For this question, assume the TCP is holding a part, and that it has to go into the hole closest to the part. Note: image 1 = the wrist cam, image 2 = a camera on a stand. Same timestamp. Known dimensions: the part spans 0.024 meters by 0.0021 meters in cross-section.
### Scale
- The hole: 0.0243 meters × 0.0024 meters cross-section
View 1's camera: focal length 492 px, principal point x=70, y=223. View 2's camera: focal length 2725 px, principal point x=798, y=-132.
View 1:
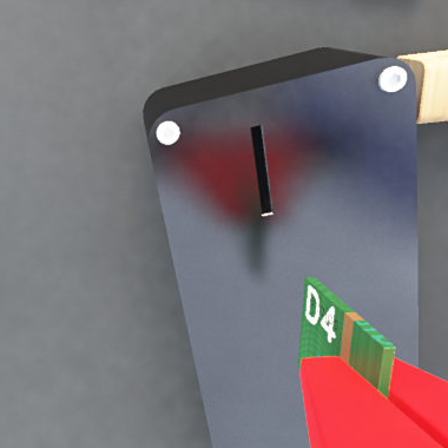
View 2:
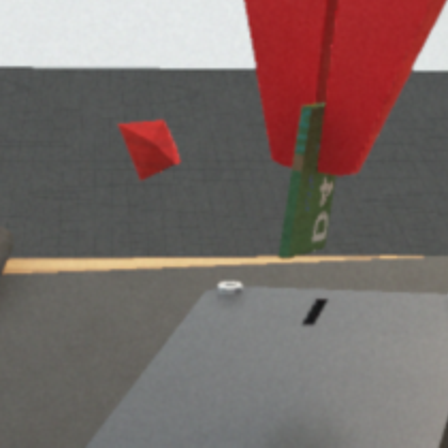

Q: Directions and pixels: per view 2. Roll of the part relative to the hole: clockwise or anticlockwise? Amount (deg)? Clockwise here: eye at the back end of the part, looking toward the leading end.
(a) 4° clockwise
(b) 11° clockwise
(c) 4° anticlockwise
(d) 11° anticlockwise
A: b
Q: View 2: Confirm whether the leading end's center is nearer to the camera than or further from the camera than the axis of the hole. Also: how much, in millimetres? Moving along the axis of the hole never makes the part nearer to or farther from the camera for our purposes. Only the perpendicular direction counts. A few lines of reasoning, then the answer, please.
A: View 2: leading end at x=301, y=253, hole at x=314, y=312
View 1: leading end at x=305, y=321, hole at x=262, y=171
Let g be the gap along the axis, d the offset away from view 2's camera, and s the offset to the right in view 2
s ≈ -3.2 mm
In view 2 it looks 12.2 mm out along the axis: 0.97 g + 0.24 d = 12.2
In view 1 it looks 35.2 mm out along the axis: 0.39 g - 0.85 d + 0.35 s = 35.2
Solving: g = 20.8 mm, d = -33.2 mm
Answer: Nearer, 33.2 mm
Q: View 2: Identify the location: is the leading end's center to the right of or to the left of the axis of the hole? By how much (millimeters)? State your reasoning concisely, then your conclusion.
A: Leading end at x=301, y=253, hole at x=314, y=312
Gap along the axis ≈ 20.8 mm
Pushed straight in, it lands at x=298, y=349
Its miss has a component of 14.8 px to the left
Scale that way ≈ 4.65 px/mm
Offset = 14.8 / 4.65 = 3.2 mm
Answer: Left, 3.2 mm
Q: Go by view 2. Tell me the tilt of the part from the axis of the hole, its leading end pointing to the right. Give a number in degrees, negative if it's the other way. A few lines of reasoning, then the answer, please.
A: Leading end at x=301, y=253
30 mm back along its center line: x=323, y=113
If it were straight, that would be at x=306, y=113
The difference has a component of 17.1 px to the right
At about 4.81 px/mm, that's 17.1 / 4.81 = 3.6 mm
Its back end leans asin(3.6 / 30) = 7° that way, so its leading end points to the left
Answer: -7
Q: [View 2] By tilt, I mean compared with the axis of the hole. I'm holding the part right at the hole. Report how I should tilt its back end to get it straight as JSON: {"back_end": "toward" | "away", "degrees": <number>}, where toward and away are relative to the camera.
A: {"back_end": "toward", "degrees": 4}
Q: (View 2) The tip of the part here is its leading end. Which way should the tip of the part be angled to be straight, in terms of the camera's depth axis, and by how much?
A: Away from the camera, 4°
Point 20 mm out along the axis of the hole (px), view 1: x=285, y=198
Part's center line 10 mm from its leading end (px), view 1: x=324, y=342
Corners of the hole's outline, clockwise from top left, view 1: x=251, y=128, x=261, y=125, x=272, y=213, x=262, y=214
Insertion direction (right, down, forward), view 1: [0.10, -0.39, 0.91]
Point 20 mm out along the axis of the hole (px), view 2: x=317, y=224
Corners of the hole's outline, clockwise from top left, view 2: x=316, y=299, x=327, y=299, x=312, y=325, x=301, y=325
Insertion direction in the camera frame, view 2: [-0.05, 1.00, 0.08]
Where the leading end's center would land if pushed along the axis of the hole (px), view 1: x=280, y=279
